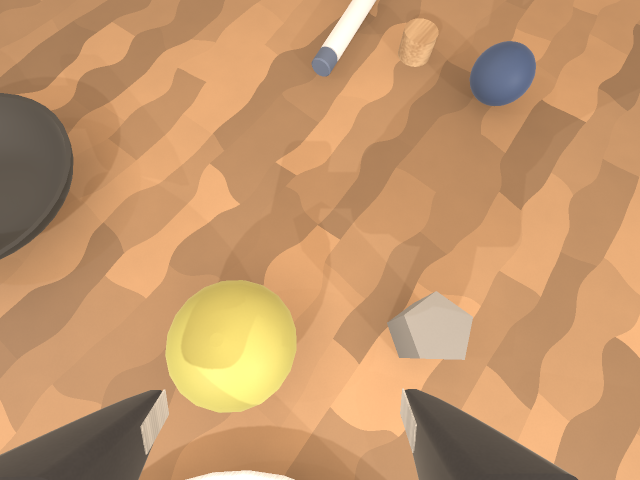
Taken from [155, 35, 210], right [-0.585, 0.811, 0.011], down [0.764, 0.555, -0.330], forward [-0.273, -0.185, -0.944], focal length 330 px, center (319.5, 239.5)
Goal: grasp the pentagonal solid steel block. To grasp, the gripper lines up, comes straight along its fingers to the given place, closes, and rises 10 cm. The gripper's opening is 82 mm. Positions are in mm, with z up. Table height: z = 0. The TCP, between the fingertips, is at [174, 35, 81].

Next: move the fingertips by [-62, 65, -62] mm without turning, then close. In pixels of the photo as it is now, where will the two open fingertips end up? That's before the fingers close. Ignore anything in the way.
[384, 360] and [534, 360]

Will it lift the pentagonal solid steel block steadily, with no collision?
No.

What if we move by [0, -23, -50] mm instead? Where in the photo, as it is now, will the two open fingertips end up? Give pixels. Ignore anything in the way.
[177, 359] and [338, 359]

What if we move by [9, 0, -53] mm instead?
[200, 403] and [365, 402]
